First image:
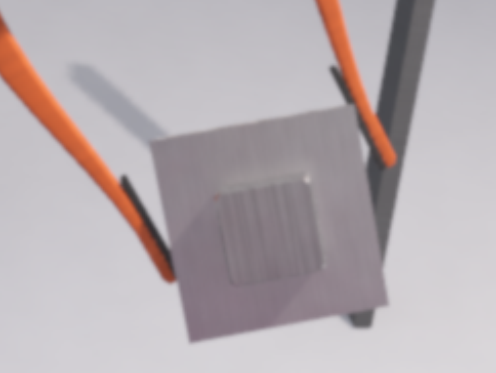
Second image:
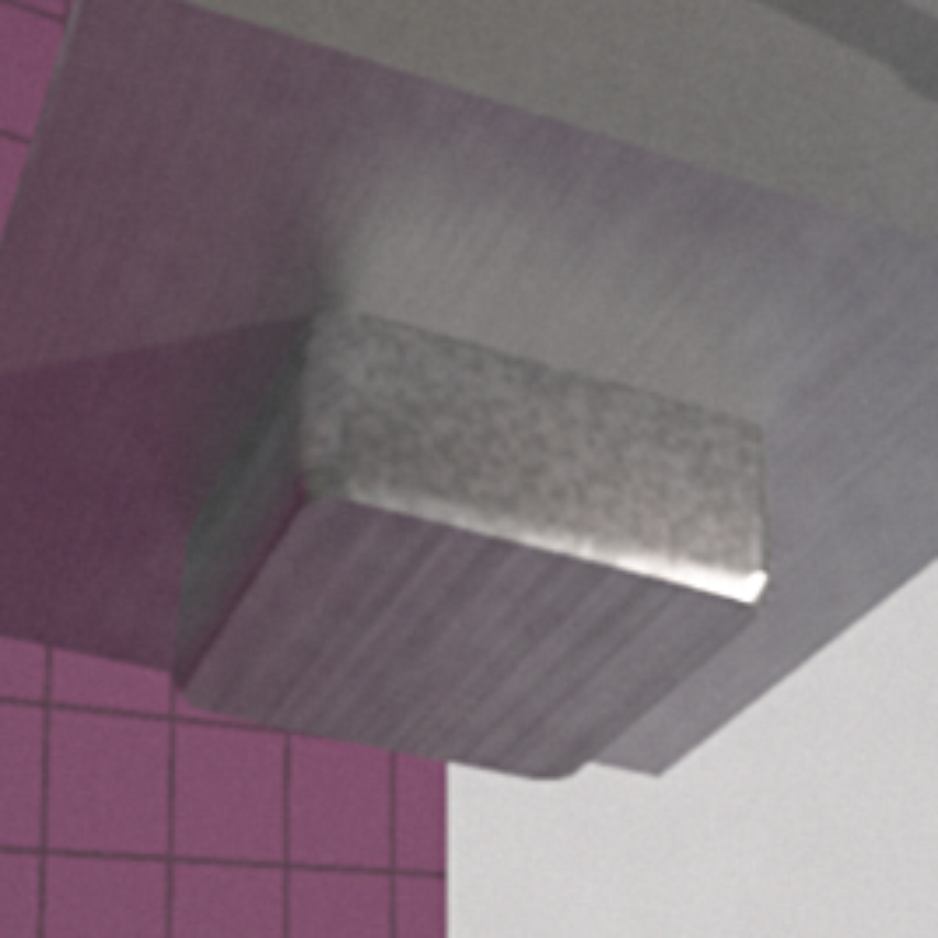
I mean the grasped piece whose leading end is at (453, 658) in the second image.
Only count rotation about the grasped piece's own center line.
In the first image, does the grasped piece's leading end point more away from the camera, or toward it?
toward
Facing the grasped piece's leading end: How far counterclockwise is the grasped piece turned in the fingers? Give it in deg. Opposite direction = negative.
-17
